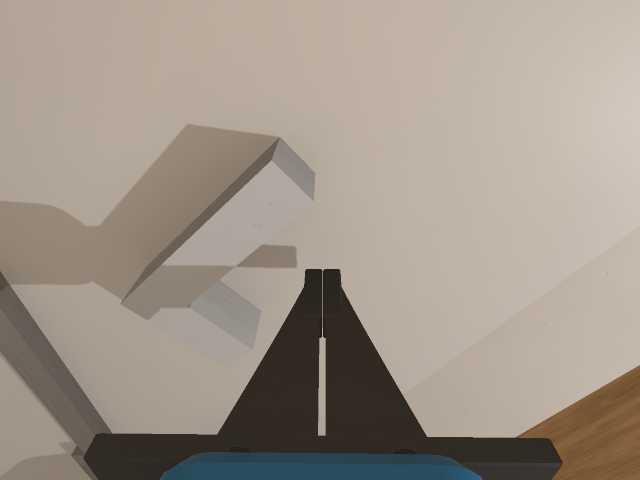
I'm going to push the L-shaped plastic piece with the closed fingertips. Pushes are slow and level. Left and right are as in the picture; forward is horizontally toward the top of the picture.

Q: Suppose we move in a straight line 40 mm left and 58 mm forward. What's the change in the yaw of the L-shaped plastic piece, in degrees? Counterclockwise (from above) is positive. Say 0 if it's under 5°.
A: 42
